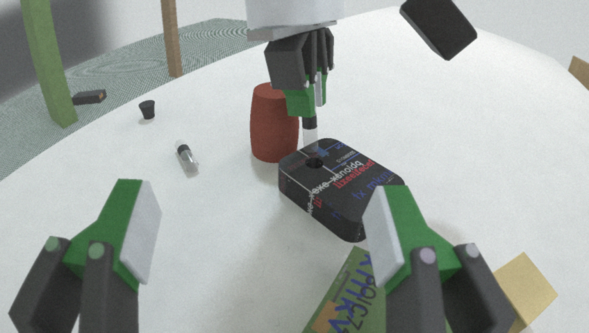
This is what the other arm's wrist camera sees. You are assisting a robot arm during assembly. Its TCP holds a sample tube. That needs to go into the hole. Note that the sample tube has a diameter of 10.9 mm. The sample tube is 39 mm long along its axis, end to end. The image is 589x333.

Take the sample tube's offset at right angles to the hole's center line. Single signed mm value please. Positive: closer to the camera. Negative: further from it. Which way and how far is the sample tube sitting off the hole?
-14
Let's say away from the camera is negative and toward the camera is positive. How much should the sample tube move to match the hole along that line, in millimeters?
+14 mm
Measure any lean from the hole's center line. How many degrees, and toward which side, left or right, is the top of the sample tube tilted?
8 degrees, left
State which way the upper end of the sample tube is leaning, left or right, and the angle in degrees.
Left, 8 degrees
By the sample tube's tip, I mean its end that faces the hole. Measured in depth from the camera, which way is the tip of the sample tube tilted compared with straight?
Toward the camera
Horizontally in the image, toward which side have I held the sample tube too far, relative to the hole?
The left.
